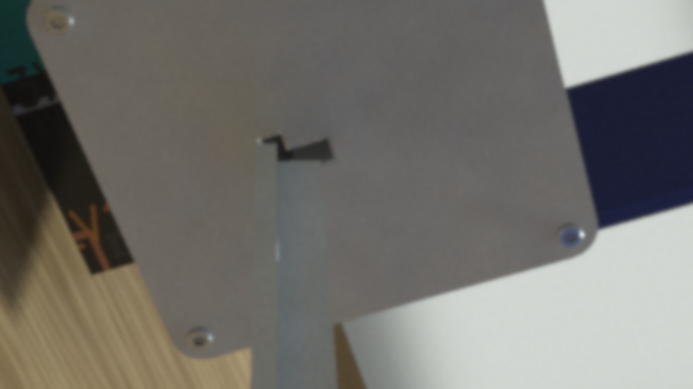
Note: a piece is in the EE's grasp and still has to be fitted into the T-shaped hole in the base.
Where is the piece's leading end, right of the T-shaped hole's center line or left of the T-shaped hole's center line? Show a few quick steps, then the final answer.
Tip at [289, 170], T-shaped hole at [300, 158]
Gap along the axis ≈ 5.9 mm
Pushed straight in, it lands at [288, 154]
Its miss has a component of 11.8 px left
Scale that way ≈ 5.7 px/mm
Offset = 11.8 / 5.7 = 2.1 mm
So: left
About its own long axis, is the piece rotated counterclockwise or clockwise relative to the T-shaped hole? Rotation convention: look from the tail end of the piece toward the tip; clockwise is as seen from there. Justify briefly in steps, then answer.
Across its tip, its midline runs from [260, 170] to [318, 169]
Matched to the T-shaped hole, that would run from [261, 178] to [316, 162]
So it's rolled about 17° clockwise
So: clockwise
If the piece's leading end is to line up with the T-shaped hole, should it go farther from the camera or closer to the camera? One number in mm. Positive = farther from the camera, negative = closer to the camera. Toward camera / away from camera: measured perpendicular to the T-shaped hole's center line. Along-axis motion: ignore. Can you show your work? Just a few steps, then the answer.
Tip at [289, 170], T-shaped hole at [300, 158]
Gap along the axis ≈ 5.9 mm
Pushed straight in, it lands at [288, 154]
Its miss has a component of 5.0 px closer to the camera
Scale that way ≈ 5.05 px/mm
Offset = 5.0 / 5.05 = 1.0 mm
So: 1.0
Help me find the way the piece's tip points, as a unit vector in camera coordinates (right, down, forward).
[-0.04, -0.47, 0.88]
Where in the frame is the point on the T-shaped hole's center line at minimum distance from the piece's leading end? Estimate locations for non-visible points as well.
[301, 174]
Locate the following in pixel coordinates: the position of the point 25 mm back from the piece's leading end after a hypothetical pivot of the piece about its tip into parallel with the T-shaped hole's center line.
[291, 246]
